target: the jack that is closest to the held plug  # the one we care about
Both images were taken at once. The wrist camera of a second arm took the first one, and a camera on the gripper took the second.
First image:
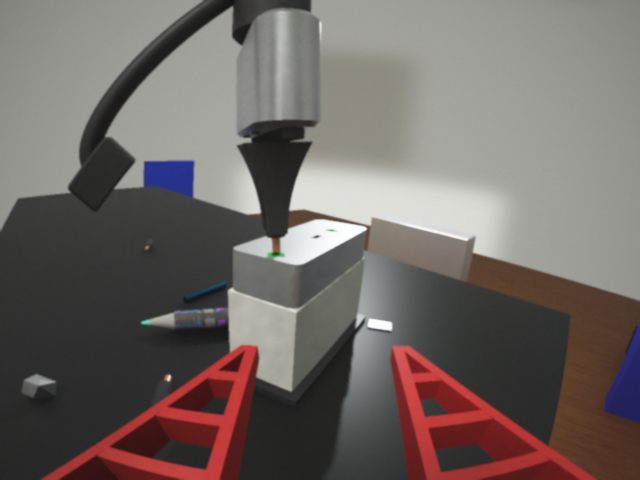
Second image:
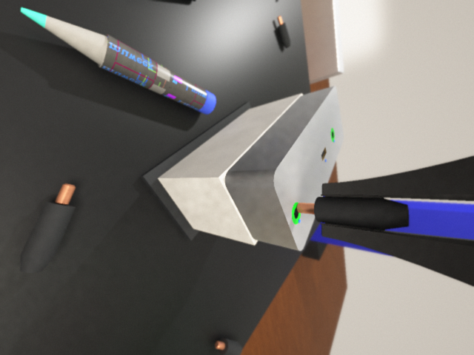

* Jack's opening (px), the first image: (275, 254)
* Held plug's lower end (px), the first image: (276, 252)
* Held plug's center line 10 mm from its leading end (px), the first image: (275, 237)
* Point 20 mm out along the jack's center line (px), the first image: (277, 223)
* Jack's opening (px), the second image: (296, 213)
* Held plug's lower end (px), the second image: (298, 207)
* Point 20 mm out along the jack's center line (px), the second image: (338, 218)
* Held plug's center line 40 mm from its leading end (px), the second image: (397, 214)
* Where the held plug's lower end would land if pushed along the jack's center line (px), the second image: (297, 207)
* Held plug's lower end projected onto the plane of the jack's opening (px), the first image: (276, 252)
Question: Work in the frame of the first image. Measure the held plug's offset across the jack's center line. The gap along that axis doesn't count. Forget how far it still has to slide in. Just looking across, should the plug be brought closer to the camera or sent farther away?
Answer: closer
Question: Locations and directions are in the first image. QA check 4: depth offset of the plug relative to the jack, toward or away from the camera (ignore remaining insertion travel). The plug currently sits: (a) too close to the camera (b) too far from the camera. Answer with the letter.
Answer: b
